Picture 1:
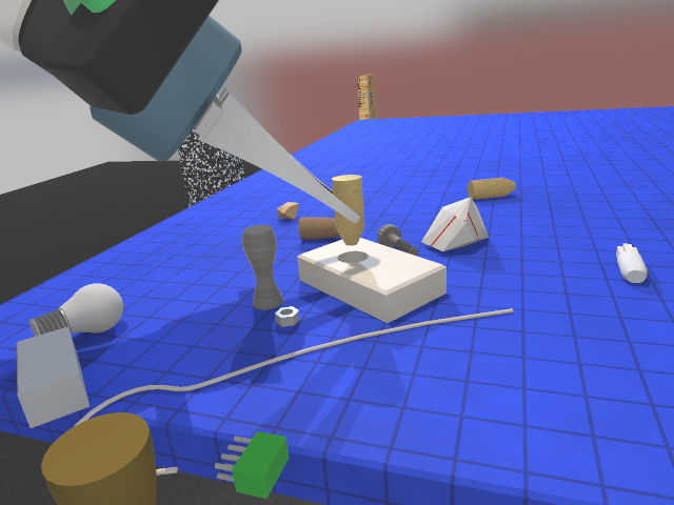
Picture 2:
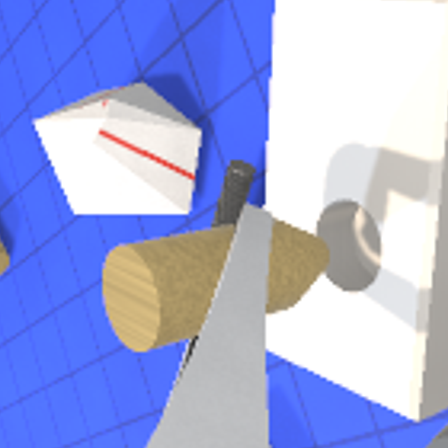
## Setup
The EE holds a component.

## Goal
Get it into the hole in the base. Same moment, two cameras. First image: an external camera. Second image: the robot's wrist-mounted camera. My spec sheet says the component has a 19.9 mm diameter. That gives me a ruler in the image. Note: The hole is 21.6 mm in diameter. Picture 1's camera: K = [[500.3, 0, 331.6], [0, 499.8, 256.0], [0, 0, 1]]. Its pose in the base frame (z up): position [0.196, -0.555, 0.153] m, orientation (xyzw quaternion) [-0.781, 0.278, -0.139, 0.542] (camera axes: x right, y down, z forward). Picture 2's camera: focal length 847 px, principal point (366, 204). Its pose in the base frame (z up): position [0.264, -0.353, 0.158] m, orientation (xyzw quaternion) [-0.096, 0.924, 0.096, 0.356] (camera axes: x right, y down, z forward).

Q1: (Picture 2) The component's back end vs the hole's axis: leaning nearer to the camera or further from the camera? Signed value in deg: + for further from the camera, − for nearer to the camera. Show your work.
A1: Tip at (317, 253)
30 mm back along its center line: (203, 281)
If it were straight, that would be at (206, 277)
The difference has a component of 3.2 px further from the camera
At about 3.01 px/mm, that's 3.2 / 3.01 = 1.1 mm
Its back end leans asin(1.1 / 30) = 2° that way, so its tip points nearer to the camera
Answer: 2
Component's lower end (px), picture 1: (351, 243)
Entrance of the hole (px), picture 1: (352, 256)
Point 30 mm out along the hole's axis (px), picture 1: (349, 215)
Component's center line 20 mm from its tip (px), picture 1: (349, 216)
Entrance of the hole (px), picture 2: (347, 246)
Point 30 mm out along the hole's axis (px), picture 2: (244, 267)
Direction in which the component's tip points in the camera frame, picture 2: [0.70, -0.14, 0.70]
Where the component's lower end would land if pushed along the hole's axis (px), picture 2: (347, 247)
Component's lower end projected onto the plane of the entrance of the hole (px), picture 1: (352, 256)

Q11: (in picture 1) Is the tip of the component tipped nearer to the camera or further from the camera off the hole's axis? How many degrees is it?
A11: 2° nearer

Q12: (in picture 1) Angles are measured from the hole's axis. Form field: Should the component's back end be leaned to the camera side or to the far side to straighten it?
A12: The back end should be leaned 2° to the camera side.
